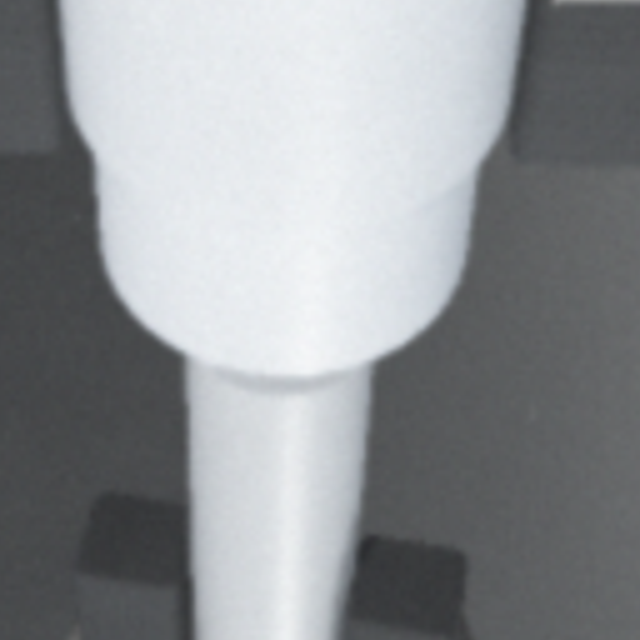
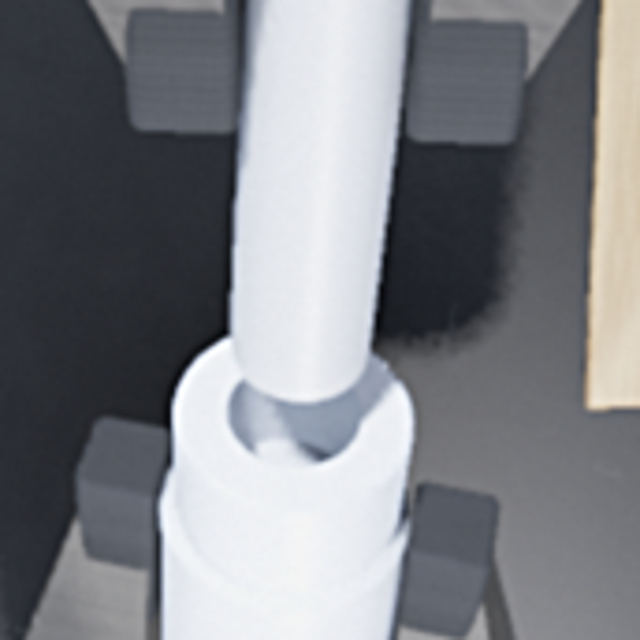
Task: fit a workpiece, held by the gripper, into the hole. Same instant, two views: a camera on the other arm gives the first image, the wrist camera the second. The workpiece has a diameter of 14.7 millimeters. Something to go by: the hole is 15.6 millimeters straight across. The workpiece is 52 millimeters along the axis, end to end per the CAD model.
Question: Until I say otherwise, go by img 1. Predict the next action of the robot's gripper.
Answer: It's lined up and straight, so slide it straight in.
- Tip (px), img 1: [280, 319]
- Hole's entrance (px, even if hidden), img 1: [283, 231]
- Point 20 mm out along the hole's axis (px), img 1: [278, 390]
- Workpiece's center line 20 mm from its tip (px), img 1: [276, 462]
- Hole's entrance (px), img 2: [293, 412]
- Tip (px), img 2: [299, 347]
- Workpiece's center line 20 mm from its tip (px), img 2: [310, 212]
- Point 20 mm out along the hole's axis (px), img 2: [304, 289]
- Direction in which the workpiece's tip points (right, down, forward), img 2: [-0.03, 0.74, 0.67]
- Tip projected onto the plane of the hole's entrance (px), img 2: [294, 411]
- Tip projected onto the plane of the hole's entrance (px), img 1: [283, 230]
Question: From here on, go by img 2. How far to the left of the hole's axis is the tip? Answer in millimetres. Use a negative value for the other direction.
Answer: 0.0
